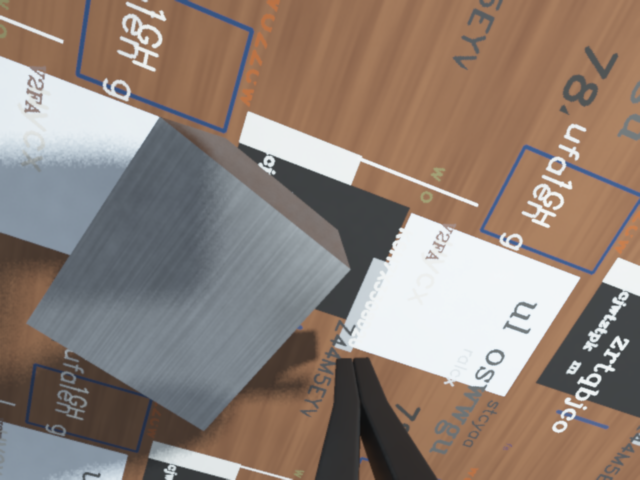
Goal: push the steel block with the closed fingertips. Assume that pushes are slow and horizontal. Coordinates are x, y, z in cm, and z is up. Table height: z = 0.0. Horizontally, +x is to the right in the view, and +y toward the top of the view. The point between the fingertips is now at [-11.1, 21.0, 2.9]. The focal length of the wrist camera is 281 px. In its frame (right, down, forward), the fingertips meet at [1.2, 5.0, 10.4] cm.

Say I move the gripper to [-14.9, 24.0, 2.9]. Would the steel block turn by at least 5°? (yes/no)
no

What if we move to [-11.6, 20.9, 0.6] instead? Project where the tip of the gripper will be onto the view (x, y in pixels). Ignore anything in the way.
[335, 341]
